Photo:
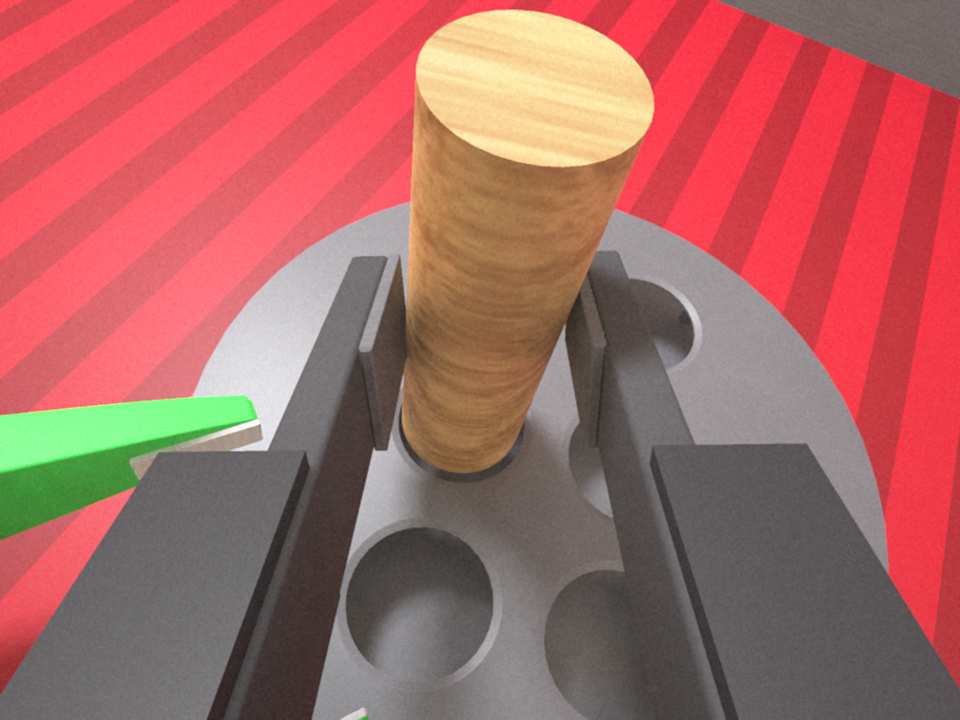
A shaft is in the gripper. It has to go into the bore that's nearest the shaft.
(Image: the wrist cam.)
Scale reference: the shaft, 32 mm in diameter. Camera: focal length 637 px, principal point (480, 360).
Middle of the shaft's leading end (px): (461, 417)
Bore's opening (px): (462, 421)
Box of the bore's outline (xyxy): [398, 366, 525, 481]
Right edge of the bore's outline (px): (524, 434)
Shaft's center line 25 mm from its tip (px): (471, 371)
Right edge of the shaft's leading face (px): (518, 429)
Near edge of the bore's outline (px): (449, 480)
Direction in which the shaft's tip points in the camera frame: [-0.12, 0.51, 0.85]

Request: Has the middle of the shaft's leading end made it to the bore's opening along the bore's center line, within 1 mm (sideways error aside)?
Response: Yes
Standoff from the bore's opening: 0.2 mm
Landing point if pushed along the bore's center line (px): (461, 417)
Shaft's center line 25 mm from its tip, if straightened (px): (471, 372)

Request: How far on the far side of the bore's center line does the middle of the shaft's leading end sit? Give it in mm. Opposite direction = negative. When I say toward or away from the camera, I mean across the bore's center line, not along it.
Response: 1.0

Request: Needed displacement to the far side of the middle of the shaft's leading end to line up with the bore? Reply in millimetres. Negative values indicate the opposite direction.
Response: -1.0
